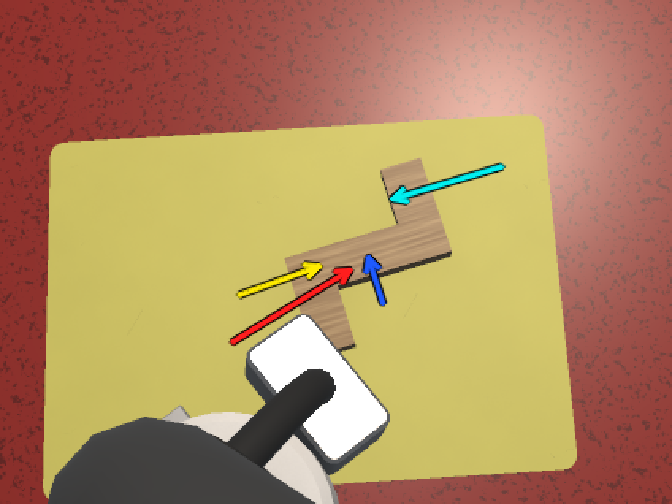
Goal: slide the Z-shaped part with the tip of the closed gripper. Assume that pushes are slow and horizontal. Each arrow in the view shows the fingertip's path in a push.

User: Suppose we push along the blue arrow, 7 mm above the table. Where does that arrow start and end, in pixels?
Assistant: From (382, 303) to (368, 257)

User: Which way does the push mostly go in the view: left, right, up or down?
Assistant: up

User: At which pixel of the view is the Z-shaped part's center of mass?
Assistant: (368, 257)

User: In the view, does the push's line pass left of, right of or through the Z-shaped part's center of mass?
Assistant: Through it

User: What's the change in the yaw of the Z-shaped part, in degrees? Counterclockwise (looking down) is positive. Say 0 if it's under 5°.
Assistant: 0
